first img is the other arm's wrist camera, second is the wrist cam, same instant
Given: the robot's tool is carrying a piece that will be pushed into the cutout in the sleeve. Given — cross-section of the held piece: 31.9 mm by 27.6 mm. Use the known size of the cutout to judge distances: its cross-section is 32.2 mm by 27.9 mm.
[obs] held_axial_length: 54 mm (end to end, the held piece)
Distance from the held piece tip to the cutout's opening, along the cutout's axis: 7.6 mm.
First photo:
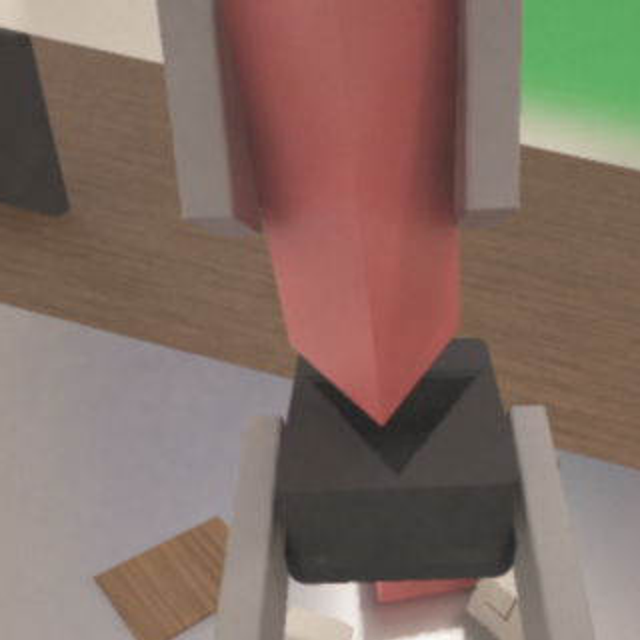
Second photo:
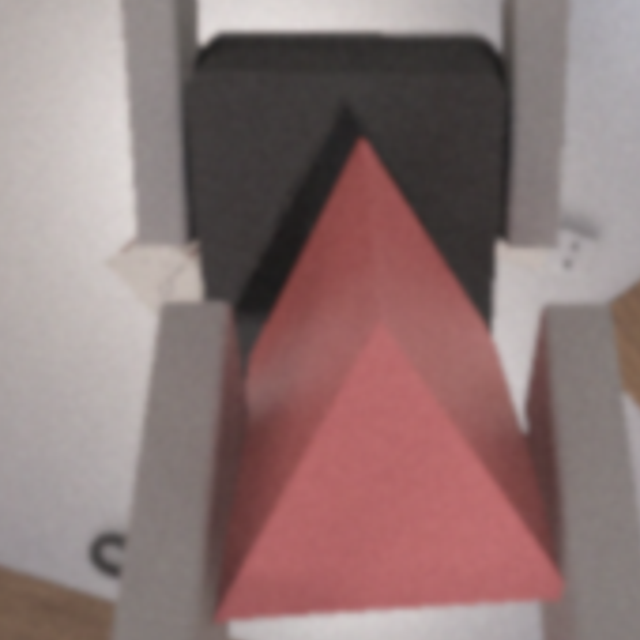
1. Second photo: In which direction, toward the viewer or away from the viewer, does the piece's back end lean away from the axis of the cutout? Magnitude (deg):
Away, 1°

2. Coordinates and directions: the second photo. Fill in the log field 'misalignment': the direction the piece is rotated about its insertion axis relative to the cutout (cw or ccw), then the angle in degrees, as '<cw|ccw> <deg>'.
ccw 3

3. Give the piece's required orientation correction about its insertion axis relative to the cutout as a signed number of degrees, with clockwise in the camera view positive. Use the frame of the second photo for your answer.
3°

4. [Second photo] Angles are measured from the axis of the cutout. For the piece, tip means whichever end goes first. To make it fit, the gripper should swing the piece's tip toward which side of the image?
Right

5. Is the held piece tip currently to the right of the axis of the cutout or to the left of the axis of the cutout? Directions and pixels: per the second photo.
Right

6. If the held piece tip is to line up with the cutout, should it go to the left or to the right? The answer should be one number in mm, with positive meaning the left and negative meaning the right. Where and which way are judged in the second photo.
3

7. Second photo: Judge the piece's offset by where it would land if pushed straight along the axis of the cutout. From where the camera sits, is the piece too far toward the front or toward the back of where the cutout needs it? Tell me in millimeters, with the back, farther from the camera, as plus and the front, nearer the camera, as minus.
+1 mm
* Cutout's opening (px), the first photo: (395, 403)
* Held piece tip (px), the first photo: (376, 362)
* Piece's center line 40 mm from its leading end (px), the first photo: (347, 97)
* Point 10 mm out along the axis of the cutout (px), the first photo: (393, 355)
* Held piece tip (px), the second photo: (370, 284)
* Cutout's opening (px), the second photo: (348, 250)
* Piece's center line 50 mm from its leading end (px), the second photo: (388, 499)
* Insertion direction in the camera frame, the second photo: [-0.02, -0.49, 0.87]
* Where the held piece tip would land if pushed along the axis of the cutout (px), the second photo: (371, 263)
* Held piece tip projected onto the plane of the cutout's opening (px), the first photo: (378, 398)
